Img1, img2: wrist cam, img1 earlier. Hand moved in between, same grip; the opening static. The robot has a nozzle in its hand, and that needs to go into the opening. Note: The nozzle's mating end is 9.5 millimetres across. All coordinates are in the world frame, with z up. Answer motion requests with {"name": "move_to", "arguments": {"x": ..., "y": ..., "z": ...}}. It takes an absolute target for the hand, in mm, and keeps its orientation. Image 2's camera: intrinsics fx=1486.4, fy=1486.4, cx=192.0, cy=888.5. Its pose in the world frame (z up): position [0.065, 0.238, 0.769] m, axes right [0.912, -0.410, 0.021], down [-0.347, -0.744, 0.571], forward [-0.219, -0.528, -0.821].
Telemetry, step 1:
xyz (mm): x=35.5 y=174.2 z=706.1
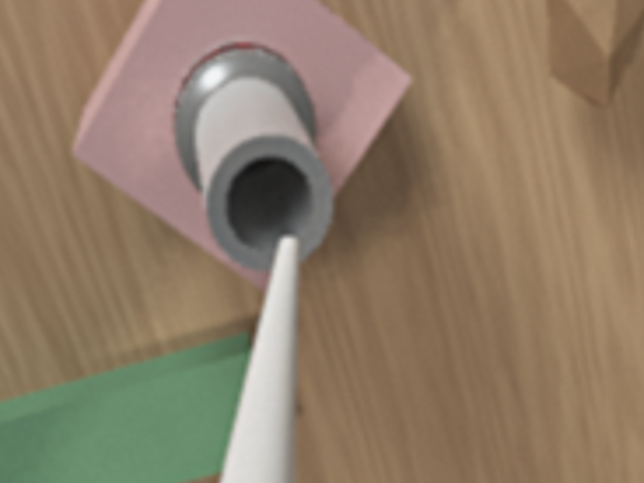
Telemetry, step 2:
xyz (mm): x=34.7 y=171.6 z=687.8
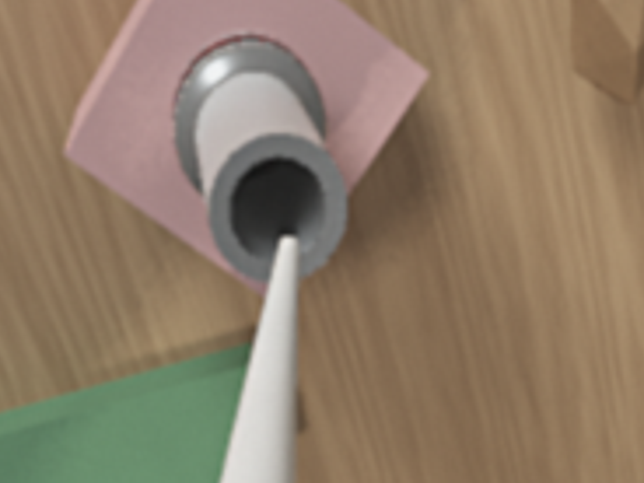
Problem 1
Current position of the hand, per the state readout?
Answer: x=34.7 y=171.6 z=687.8
